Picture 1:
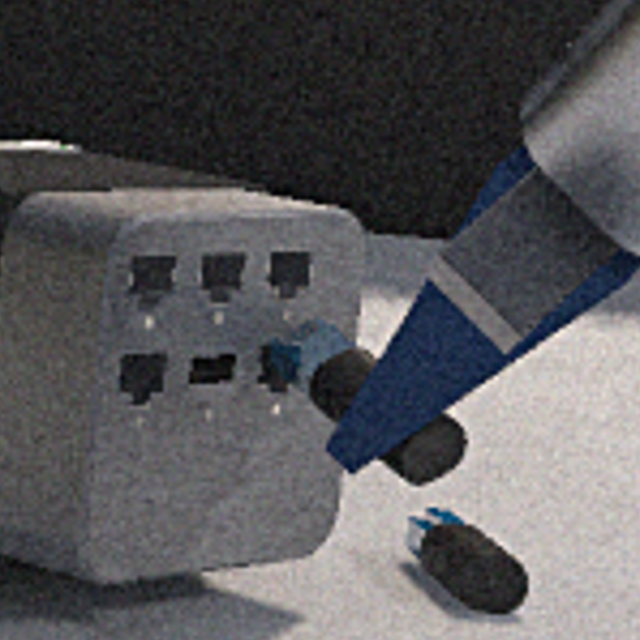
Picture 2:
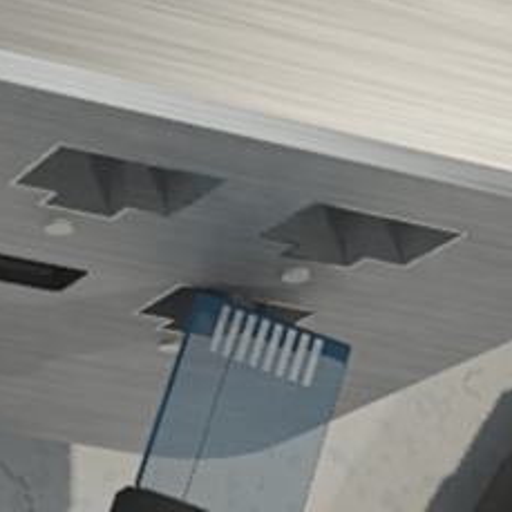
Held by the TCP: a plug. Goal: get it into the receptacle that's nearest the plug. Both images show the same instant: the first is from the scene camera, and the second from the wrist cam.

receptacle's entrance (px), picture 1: (279, 364)
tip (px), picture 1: (296, 342)
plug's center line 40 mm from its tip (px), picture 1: (418, 440)
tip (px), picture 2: (273, 327)
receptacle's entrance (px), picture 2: (225, 312)
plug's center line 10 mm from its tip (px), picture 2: (232, 456)
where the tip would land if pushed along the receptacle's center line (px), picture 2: (270, 296)
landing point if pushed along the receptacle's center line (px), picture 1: (285, 339)
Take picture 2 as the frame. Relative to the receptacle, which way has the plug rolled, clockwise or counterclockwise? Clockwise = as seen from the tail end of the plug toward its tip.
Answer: counterclockwise
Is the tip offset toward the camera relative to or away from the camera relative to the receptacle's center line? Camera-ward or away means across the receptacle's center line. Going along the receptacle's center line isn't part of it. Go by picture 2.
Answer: toward
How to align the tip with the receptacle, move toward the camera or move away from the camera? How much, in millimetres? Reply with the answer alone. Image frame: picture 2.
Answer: away, 3.3 mm
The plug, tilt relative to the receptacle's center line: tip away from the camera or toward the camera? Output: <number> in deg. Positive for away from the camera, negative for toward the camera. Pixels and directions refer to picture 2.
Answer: -4.9
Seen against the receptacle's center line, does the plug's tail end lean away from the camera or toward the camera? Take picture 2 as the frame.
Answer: away
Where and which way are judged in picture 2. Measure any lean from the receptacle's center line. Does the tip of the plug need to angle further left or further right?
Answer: Further left
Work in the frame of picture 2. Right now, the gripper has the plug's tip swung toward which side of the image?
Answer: Right
